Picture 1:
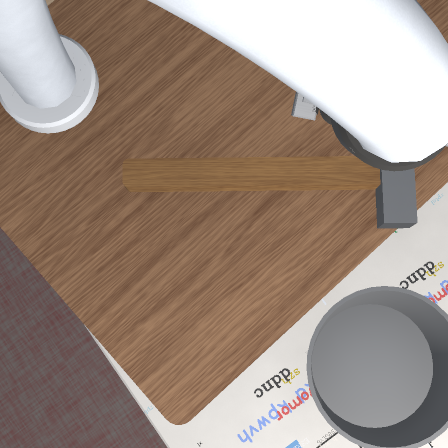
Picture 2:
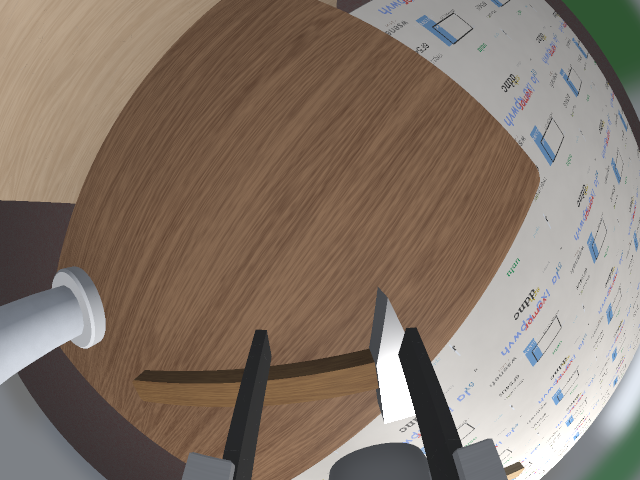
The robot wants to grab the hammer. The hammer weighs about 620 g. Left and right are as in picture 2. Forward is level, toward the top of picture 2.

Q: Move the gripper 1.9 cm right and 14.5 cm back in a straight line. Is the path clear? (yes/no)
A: no
